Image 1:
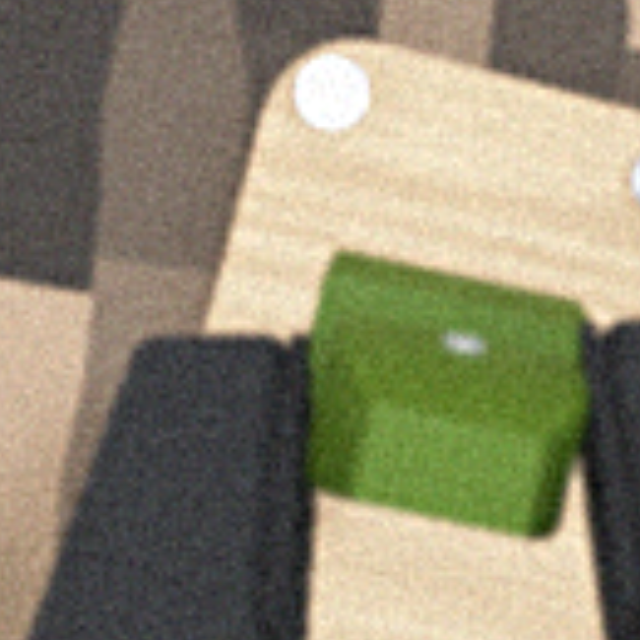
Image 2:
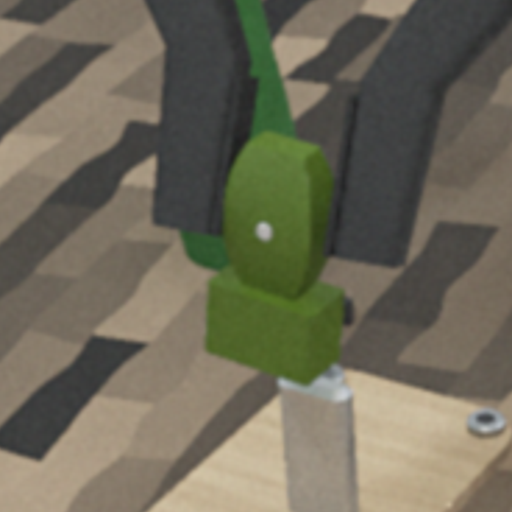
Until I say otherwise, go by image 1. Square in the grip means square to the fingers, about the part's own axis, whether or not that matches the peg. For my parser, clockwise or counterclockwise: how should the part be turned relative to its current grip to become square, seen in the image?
counterclockwise
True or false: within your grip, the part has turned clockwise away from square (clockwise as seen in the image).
True
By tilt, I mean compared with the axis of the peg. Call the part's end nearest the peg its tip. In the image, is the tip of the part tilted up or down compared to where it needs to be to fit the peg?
up
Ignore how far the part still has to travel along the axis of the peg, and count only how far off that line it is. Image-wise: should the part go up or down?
Down
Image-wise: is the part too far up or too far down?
Too far up
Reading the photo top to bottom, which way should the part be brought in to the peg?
Toward the bottom
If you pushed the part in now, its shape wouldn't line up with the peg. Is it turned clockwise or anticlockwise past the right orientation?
It's turned anticlockwise past it.
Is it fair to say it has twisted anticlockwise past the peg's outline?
Yes
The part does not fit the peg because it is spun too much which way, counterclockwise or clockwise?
counterclockwise
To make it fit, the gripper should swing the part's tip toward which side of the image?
Left
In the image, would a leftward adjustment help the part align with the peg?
Yes
